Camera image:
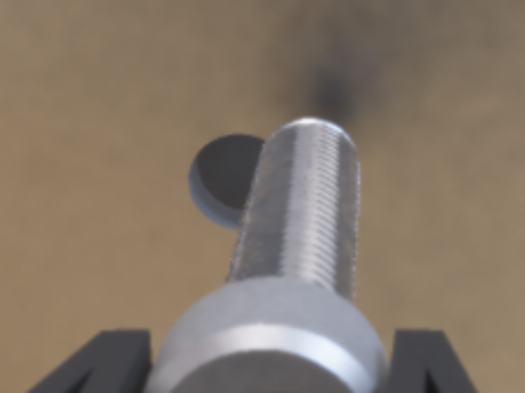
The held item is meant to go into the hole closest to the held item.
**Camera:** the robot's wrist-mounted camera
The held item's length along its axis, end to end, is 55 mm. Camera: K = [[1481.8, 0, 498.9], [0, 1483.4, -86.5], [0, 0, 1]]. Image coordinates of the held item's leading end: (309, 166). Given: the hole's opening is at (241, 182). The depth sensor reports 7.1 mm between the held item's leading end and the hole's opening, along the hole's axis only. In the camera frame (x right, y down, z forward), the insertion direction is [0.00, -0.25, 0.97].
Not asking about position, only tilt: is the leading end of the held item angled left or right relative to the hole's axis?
left
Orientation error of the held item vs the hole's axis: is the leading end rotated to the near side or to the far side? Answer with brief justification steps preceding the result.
Leading end at (309, 166)
30 mm back along its center line: (289, 289)
If it were straight, that would be at (260, 330)
The difference has a component of 45.5 px to the near side
At about 11.83 px/mm, that's 45.5 / 11.83 = 3.8 mm
Its rear end leans asin(3.8 / 30) = 7° that way, so its leading end points to the far side
=> far side
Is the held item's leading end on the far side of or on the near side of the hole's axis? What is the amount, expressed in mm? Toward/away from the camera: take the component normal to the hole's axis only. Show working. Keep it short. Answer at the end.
Leading end at (309, 166), hole at (241, 182)
Gap along the axis ≈ 7.1 mm
Pushed straight in, it lands at (318, 137)
Its miss has a component of 67.5 px to the near side
Scale that way ≈ 9.15 px/mm
Offset = 67.5 / 9.15 = 7.4 mm
=> near side, 7.4 mm
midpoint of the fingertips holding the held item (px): (274, 370)
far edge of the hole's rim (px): (225, 228)
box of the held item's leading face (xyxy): [259, 118, 359, 214]
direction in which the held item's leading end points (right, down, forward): [-0.07, -0.14, 0.99]
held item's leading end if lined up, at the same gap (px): (228, 214)
